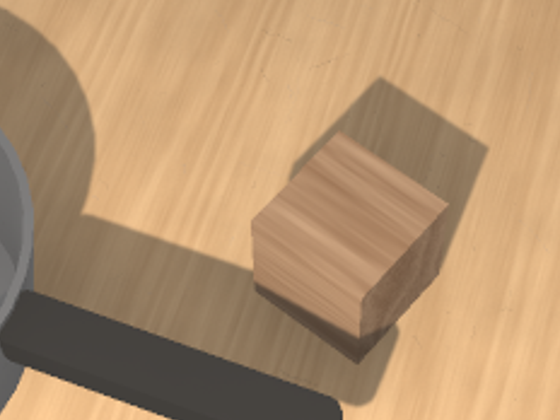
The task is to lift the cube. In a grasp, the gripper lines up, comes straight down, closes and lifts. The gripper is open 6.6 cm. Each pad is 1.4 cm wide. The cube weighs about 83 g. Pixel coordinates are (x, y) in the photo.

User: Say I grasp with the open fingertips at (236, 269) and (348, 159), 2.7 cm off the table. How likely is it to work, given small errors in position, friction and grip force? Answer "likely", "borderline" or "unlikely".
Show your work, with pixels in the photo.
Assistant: Way in: clear.
The fingers overlap it by 2.5 cm from their tips.
Width at the pads: 5.1 cm
Once gripped, the pads press on it head-on.
Weight: about 83 g
Center of mass: (348, 248), 2.5 cm horizontally from the middle of where it's gripped
The pads can hold that.
Answer: likely
